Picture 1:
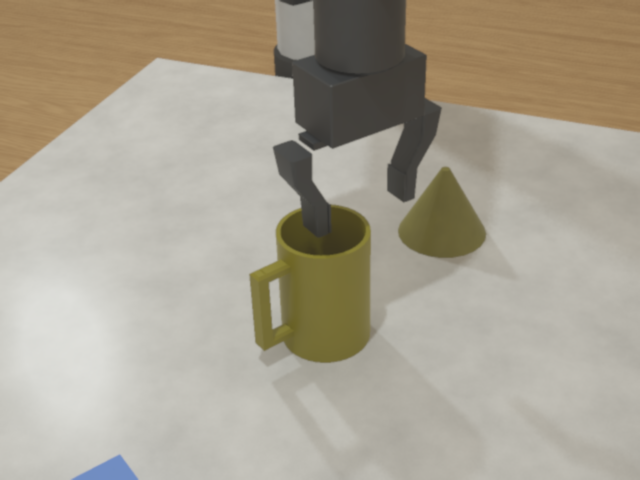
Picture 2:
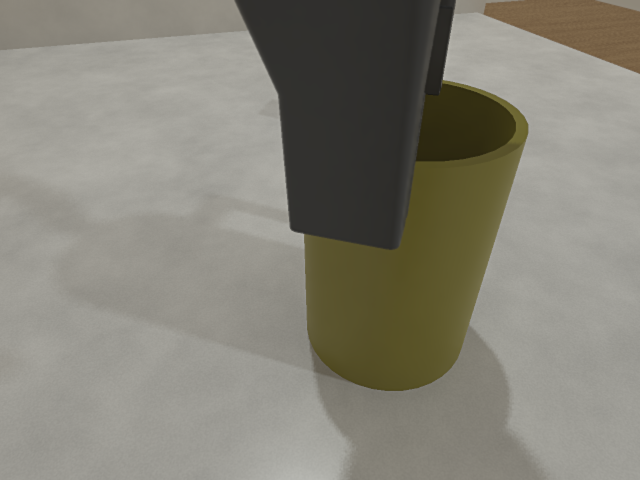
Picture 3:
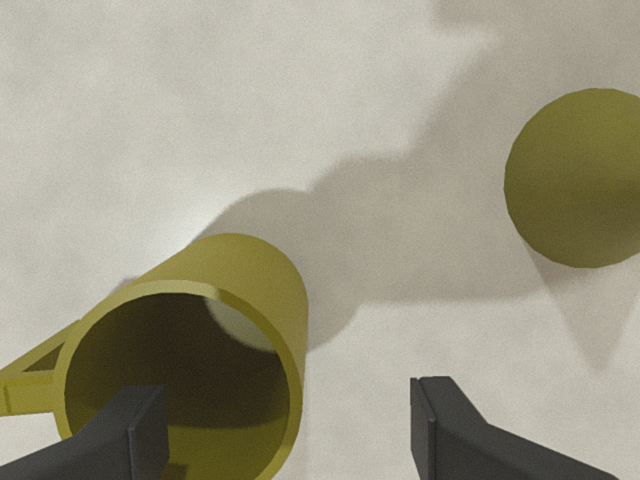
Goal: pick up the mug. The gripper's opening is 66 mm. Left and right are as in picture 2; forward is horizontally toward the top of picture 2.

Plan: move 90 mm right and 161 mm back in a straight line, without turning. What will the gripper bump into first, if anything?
Nothing
